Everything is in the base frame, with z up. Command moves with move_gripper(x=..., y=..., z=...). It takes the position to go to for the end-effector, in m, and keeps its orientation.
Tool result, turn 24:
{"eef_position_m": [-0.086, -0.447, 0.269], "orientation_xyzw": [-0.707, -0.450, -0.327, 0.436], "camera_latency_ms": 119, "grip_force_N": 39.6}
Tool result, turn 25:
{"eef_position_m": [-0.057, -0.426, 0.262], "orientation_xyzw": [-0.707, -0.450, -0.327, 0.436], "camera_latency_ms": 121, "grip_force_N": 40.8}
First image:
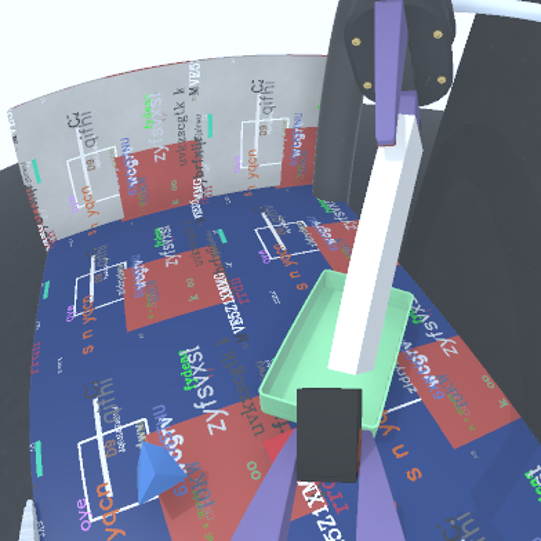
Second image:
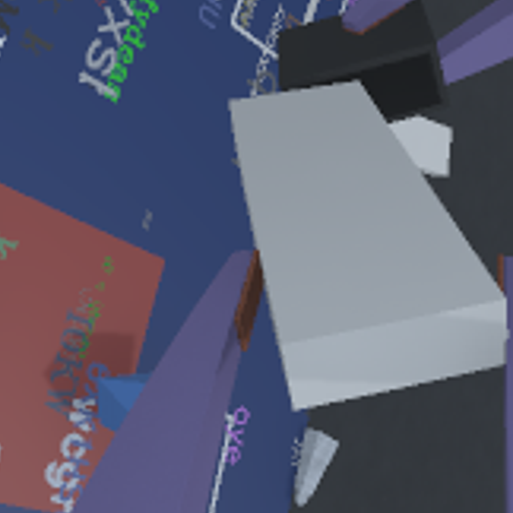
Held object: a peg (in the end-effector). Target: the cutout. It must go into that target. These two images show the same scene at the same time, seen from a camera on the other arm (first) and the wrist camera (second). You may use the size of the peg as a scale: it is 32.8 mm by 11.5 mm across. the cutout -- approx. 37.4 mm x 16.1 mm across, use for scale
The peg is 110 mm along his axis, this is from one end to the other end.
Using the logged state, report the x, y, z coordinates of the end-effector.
[-0.057, -0.426, 0.262]
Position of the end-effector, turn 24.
[-0.086, -0.447, 0.269]
